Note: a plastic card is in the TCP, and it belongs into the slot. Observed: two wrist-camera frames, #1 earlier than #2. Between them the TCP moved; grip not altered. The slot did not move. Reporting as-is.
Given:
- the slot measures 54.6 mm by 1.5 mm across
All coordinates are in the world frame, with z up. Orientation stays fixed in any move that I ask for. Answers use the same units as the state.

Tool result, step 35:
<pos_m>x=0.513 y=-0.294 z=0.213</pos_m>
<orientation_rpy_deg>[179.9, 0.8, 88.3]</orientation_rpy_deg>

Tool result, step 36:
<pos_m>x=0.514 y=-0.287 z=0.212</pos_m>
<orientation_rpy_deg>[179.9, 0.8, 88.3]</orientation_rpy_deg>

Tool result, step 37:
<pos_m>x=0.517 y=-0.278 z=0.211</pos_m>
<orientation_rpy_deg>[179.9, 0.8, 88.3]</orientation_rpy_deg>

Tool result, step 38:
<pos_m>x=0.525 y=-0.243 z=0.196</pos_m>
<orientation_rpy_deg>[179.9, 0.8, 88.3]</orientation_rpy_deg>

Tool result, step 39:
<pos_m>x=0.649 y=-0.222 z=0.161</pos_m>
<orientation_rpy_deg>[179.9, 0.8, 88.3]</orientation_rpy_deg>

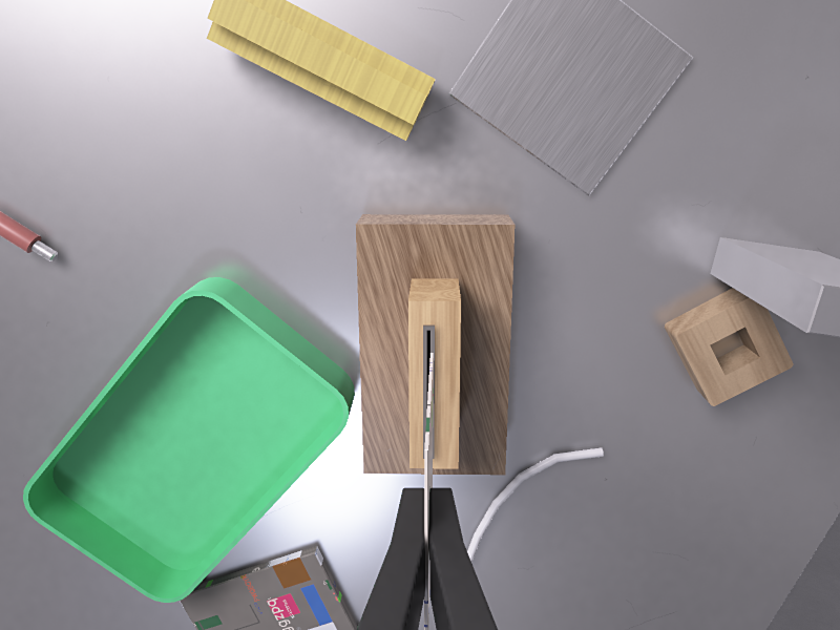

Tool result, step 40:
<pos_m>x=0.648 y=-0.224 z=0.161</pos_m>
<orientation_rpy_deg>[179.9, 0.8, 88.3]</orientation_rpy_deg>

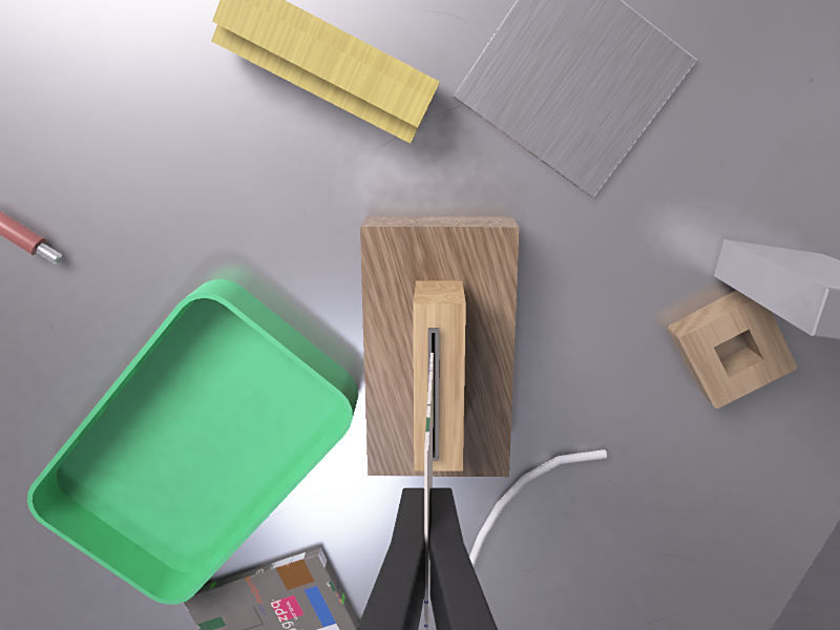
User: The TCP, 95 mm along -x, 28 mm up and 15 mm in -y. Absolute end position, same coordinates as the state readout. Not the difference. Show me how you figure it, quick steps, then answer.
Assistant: Now at x=0.648 y=-0.224 z=0.161
Move by x=-0.095 y=-0.015 z=0.028
x: 0.648 - 0.095 = 0.553
y: -0.224 - 0.015 = -0.239
z: 0.161 + 0.028 = 0.189
=> x=0.553 y=-0.239 z=0.189
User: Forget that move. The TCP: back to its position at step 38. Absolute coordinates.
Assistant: x=0.525 y=-0.243 z=0.196
